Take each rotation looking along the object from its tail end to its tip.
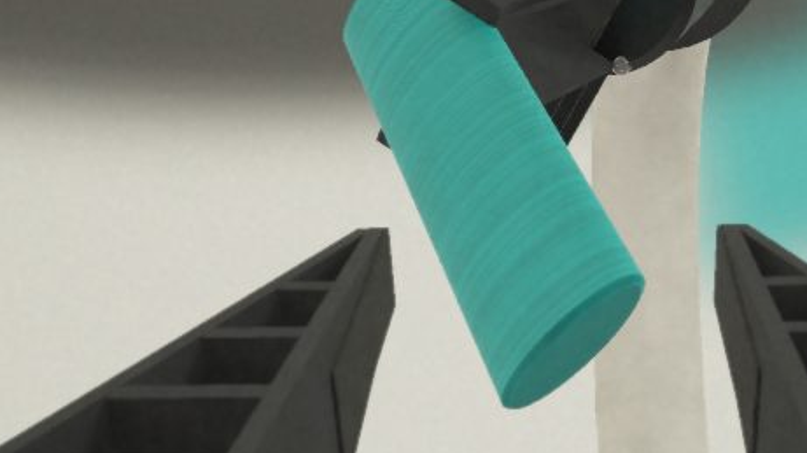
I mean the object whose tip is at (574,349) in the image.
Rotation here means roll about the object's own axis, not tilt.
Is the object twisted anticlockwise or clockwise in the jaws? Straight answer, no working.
Anticlockwise

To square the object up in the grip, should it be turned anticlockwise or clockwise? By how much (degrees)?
Clockwise, 16 degrees
